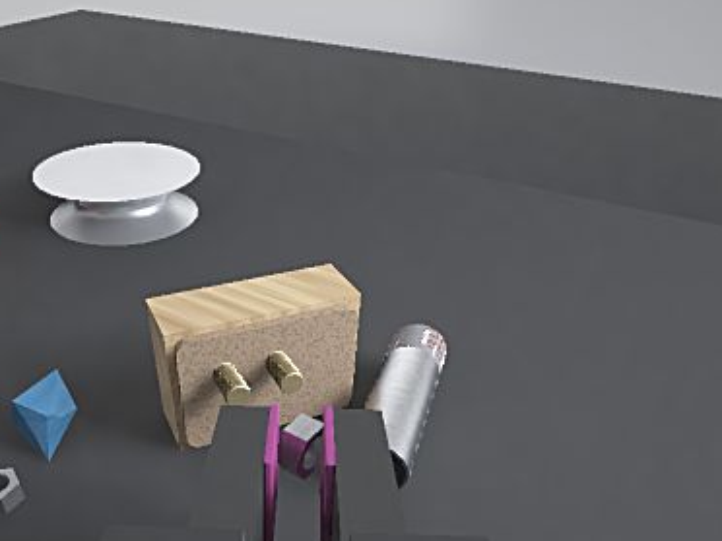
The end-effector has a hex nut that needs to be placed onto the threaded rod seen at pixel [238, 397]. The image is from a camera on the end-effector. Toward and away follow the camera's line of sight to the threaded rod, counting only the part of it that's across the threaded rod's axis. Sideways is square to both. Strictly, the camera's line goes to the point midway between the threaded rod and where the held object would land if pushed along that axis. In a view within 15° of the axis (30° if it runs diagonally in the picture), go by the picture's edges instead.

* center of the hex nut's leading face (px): (291, 440)
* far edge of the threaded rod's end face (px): (243, 405)
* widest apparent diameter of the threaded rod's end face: 26 px
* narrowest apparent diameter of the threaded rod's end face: 19 px
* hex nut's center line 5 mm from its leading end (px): (308, 449)
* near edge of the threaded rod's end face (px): (233, 389)
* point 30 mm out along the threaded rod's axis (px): (276, 462)
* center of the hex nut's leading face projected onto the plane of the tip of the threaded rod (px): (237, 355)
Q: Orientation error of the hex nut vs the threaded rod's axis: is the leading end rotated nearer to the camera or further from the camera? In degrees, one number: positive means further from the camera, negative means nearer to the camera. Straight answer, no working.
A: -14
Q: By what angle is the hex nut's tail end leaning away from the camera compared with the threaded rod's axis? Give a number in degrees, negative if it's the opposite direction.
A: +14
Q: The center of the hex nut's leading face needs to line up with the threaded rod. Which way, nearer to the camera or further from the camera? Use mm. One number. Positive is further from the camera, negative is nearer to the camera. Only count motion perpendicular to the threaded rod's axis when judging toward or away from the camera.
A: +14
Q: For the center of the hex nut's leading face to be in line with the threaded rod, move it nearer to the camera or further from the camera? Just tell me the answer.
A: further
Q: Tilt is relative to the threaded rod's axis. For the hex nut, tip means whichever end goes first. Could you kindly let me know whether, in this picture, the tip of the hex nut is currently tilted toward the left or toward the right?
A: The tip is tilted toward the left.
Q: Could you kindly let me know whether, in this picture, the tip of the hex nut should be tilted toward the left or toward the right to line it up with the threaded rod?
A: The tip should be tilted toward the right.
